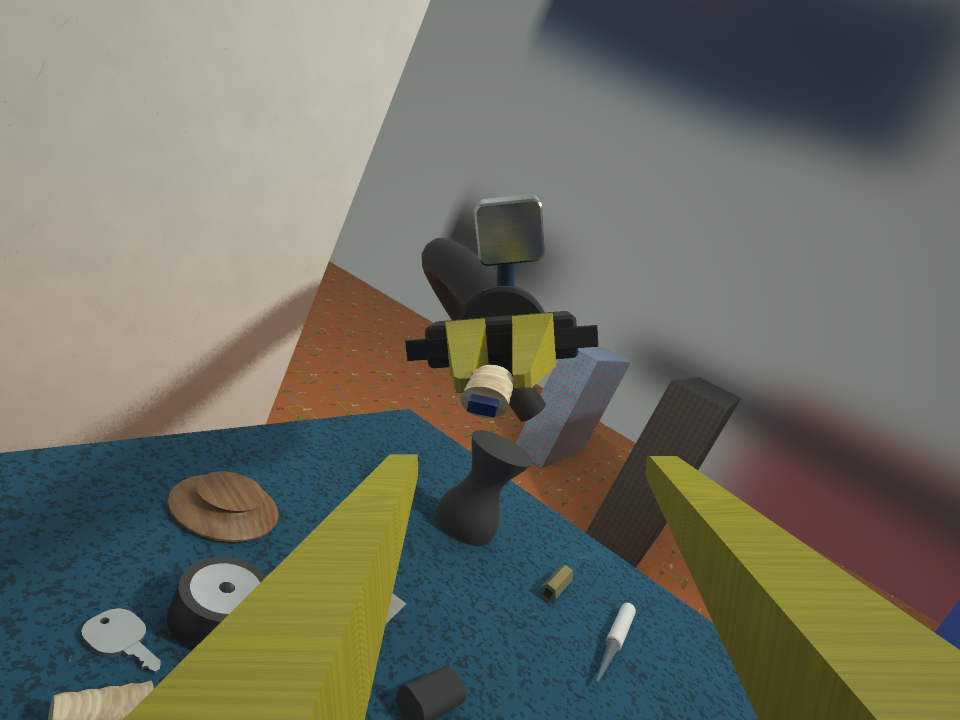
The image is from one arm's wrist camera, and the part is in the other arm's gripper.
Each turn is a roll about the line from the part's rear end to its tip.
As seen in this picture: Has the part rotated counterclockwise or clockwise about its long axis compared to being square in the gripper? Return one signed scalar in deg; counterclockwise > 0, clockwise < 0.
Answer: -15
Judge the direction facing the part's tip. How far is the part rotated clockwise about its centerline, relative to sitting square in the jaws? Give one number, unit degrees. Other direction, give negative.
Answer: 15
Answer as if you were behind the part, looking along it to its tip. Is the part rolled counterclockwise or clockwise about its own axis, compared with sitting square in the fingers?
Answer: Counterclockwise
